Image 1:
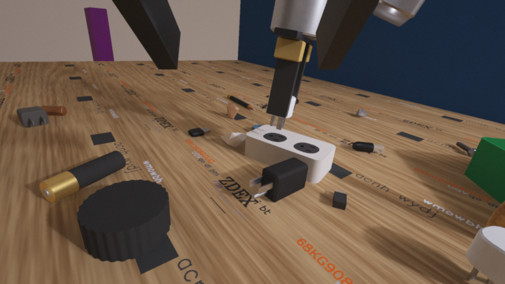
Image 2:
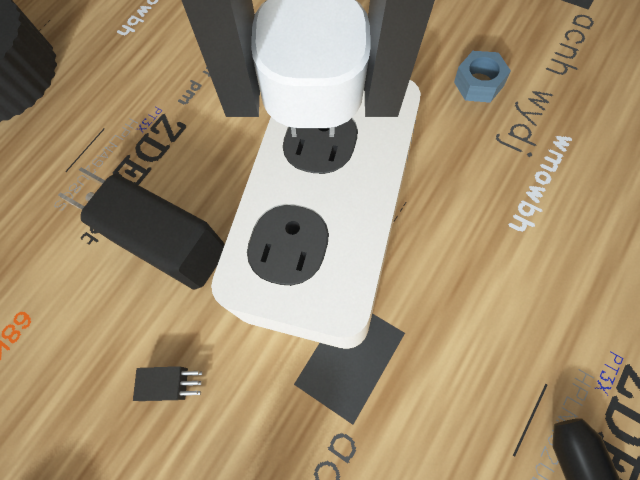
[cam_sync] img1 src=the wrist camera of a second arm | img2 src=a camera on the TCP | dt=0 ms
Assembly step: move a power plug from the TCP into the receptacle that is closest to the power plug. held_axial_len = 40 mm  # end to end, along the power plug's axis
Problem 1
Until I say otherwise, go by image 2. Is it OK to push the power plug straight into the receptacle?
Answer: Not yet. Swing the power plug's back end 4° left and 5° to the far side, pivoting on its bottom. Roll it 15° clockwise, as seen from its back end. Move the power plug 1.2 mm right. Then push it straight in.
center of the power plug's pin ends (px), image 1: (275, 127)
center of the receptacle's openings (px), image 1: (274, 137)
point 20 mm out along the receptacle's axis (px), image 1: (276, 122)
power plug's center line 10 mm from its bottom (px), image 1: (277, 119)
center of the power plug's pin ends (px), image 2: (313, 115)
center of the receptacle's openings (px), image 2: (320, 138)
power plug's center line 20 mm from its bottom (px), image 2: (312, 79)
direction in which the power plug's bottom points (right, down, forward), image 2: [0.00, 0.27, 0.96]
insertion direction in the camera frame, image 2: [0.09, 0.35, 0.93]
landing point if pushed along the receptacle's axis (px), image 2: (316, 138)
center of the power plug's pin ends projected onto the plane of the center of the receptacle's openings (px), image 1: (274, 137)
